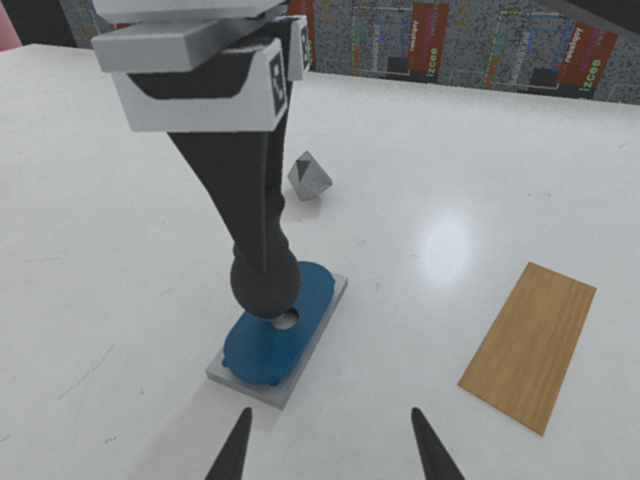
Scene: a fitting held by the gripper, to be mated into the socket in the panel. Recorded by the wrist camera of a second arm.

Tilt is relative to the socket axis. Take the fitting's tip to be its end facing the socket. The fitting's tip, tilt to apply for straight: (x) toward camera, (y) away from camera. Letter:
x
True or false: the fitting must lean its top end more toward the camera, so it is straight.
False
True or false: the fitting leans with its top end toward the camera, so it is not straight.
True
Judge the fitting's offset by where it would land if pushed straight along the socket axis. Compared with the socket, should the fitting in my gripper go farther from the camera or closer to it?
It should go closer to the camera.
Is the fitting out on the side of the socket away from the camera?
Yes
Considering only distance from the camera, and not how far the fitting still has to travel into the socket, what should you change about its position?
Move it closer to the camera
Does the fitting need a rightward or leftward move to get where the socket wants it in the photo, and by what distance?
Rightward, 5.3 mm
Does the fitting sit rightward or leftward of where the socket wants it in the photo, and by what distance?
Leftward, 5.3 mm
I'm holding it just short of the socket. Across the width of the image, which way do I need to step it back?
To the right.
